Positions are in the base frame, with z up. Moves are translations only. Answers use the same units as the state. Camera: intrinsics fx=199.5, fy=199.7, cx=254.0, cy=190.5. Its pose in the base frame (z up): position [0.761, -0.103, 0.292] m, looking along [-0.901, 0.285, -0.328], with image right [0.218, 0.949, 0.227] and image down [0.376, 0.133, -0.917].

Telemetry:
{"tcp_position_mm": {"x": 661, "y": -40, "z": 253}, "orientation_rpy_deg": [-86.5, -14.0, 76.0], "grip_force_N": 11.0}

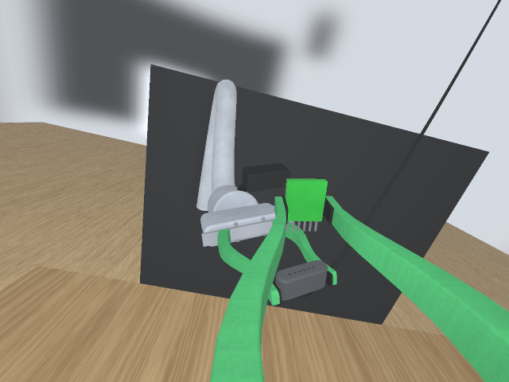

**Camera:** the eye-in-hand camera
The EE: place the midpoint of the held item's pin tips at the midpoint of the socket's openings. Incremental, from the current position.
{"x": 5, "y": 7, "z": -26}
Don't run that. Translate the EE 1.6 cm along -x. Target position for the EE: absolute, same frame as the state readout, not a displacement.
{"x": 645, "y": -40, "z": 253}
